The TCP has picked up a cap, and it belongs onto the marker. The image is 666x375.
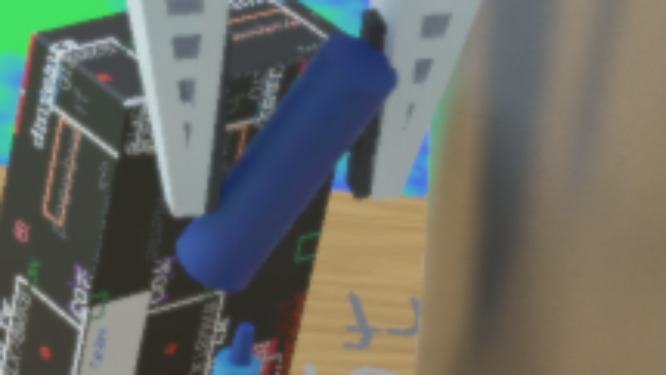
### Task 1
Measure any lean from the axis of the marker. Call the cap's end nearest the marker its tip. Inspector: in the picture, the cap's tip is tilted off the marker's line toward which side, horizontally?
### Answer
Left
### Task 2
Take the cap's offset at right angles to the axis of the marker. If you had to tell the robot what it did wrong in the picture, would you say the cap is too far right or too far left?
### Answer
I'd say it's too far left.
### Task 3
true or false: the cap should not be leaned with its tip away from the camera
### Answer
true
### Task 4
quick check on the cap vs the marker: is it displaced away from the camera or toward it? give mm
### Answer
away from the camera, 10.8 mm
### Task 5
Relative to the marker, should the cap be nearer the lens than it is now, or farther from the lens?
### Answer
Nearer
